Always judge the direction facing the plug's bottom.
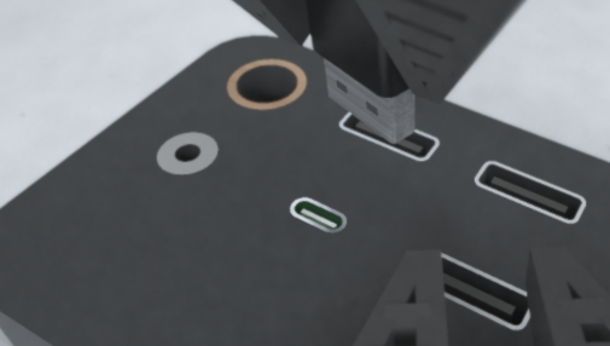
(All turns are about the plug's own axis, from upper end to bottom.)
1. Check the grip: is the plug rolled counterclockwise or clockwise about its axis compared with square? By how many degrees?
18.3 degrees counterclockwise
